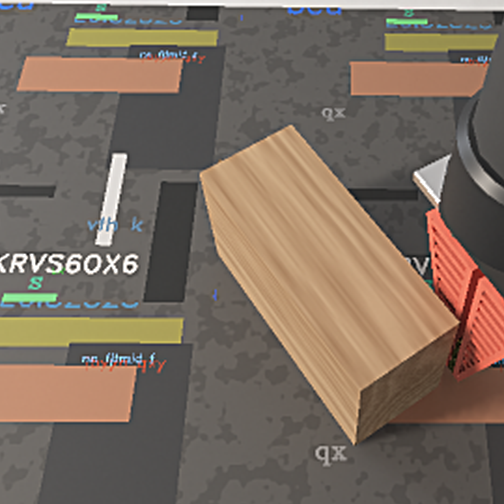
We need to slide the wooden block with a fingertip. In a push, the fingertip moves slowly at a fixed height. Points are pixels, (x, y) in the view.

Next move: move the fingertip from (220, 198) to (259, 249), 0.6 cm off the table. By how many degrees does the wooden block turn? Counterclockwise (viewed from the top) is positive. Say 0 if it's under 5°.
0
